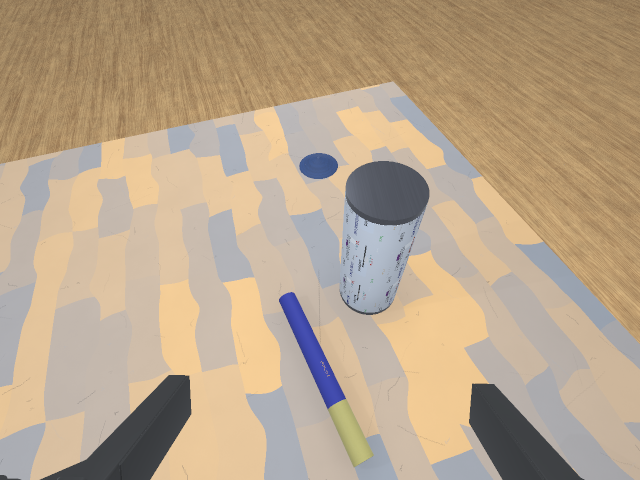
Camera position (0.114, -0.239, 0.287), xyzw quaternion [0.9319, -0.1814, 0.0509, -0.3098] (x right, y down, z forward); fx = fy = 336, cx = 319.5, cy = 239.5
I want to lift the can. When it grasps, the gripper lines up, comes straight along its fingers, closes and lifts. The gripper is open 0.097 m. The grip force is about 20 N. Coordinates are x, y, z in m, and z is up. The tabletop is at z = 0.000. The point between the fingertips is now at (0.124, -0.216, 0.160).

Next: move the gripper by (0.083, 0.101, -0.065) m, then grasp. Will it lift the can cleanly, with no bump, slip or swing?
Yes.

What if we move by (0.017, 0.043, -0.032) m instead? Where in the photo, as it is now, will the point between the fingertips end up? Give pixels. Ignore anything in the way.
(325, 312)

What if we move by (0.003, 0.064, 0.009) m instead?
(277, 241)
